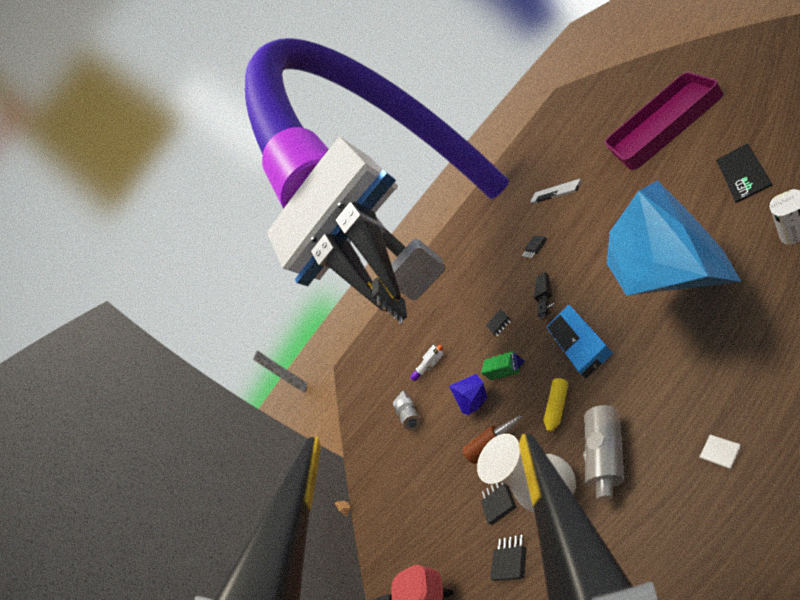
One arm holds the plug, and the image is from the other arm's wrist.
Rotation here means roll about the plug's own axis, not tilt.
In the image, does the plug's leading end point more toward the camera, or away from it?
toward
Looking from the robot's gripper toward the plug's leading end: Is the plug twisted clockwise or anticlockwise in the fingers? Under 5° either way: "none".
anticlockwise
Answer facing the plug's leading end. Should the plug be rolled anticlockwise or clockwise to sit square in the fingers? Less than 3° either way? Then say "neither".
anticlockwise
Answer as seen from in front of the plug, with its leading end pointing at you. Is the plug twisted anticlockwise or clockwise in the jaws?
clockwise
